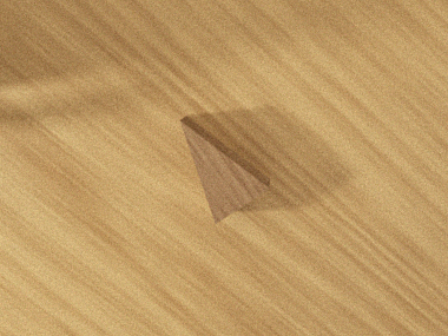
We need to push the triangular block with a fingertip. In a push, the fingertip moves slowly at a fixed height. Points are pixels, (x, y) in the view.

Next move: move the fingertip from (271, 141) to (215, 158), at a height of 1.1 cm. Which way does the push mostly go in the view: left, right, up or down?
left

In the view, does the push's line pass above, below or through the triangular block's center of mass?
Above it

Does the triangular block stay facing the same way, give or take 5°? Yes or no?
No
